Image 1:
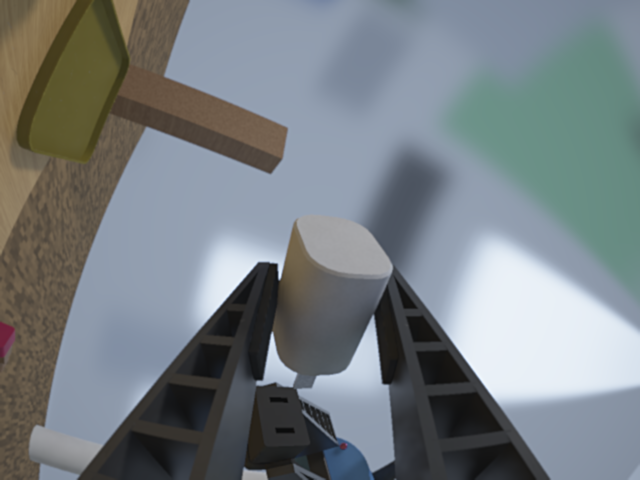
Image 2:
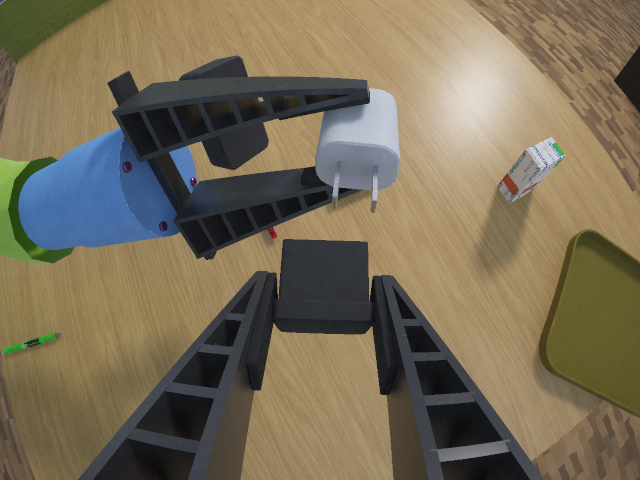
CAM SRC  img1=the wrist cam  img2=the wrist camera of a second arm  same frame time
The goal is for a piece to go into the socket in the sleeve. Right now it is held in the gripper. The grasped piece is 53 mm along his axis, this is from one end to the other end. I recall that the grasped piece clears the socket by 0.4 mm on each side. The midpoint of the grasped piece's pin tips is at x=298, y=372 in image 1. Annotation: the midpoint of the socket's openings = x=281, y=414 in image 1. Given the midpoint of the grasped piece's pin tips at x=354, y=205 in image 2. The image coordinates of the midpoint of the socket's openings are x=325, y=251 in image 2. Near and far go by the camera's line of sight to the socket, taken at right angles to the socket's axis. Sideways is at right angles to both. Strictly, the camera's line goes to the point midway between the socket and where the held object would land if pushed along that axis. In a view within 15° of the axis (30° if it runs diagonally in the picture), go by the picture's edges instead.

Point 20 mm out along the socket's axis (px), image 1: x=302, y=387
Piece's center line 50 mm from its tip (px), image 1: x=339, y=251
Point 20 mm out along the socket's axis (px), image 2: x=326, y=195
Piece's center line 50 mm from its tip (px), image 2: x=360, y=113
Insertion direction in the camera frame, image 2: [-0.03, 0.91, -0.41]
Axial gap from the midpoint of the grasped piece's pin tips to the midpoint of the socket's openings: 15.2 mm
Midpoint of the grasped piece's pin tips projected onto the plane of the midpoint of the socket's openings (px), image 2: x=354, y=249
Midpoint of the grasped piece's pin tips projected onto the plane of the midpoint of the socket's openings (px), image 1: x=283, y=394
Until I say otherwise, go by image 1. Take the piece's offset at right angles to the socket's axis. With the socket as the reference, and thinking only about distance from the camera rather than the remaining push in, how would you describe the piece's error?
Further from the camera than the target
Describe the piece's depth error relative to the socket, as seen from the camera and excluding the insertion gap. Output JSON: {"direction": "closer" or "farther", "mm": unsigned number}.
{"direction": "farther", "mm": 8.2}
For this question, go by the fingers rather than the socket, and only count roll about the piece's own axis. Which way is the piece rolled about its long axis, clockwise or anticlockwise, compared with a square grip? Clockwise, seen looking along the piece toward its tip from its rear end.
Anticlockwise
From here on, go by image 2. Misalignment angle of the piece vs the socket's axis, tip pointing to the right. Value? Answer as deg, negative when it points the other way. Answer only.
-4.6
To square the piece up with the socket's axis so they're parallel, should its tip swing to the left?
No
